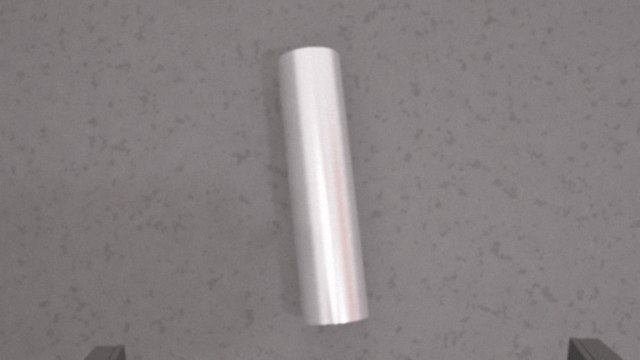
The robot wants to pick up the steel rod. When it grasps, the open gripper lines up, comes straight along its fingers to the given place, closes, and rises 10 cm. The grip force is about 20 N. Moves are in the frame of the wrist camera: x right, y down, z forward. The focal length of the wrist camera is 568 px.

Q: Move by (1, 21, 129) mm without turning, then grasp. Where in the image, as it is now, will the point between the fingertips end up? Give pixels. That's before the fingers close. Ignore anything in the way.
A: (335, 313)

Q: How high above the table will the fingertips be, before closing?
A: 22 mm

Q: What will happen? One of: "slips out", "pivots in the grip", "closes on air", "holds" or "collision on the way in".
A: slips out

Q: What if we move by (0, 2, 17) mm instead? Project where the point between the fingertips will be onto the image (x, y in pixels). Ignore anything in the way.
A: (342, 338)
